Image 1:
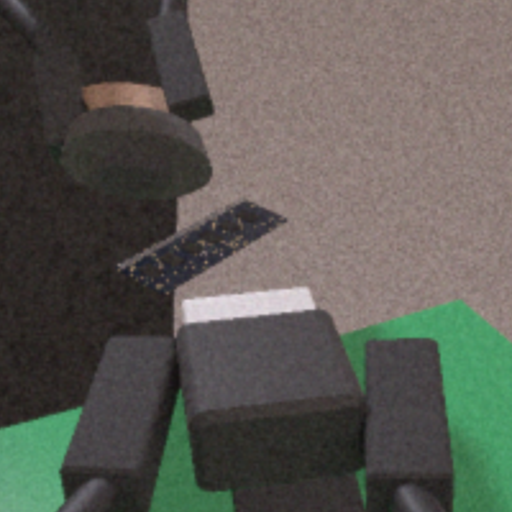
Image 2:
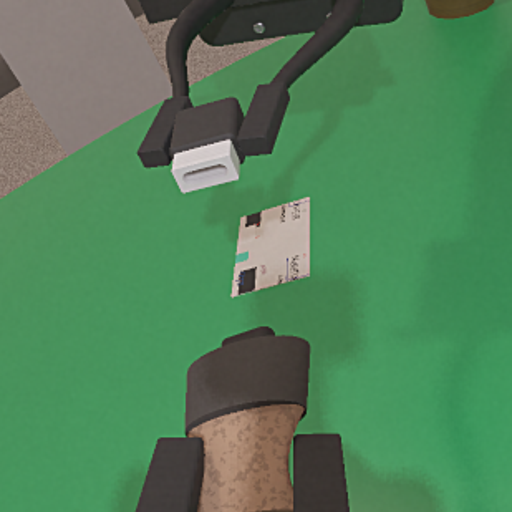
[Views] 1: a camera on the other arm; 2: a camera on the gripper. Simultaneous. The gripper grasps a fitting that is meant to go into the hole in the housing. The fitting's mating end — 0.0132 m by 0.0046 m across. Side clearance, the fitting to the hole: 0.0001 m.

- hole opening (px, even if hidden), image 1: (247, 321)
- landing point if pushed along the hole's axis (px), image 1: (153, 343)

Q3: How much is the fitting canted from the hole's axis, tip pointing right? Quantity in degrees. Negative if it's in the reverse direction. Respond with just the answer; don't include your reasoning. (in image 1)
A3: -2
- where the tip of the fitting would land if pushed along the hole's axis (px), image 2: (251, 168)
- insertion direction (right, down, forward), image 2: [-0.02, -0.79, 0.61]

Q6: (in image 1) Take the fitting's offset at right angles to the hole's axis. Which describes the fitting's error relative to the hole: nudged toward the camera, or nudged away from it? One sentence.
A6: It's nudged away from the camera.
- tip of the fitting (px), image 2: (248, 337)

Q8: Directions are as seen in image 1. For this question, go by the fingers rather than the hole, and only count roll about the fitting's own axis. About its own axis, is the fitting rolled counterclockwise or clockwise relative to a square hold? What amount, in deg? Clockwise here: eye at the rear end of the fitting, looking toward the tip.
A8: 26 deg counterclockwise

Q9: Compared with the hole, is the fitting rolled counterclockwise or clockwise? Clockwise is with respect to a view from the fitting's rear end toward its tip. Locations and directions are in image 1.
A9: counterclockwise
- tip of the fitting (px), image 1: (136, 177)
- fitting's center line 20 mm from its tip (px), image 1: (136, 140)
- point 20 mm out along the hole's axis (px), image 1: (230, 257)
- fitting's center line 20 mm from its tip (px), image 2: (244, 414)
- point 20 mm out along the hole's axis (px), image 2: (200, 221)
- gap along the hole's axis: 60 mm

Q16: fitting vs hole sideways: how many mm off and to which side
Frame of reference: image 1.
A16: 13 mm, left

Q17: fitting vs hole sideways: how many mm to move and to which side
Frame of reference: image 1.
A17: 13 mm, right
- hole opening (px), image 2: (205, 174)

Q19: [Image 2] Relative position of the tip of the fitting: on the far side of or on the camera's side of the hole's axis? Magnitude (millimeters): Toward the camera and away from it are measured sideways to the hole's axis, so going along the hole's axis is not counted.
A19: 3 mm to the camera's side
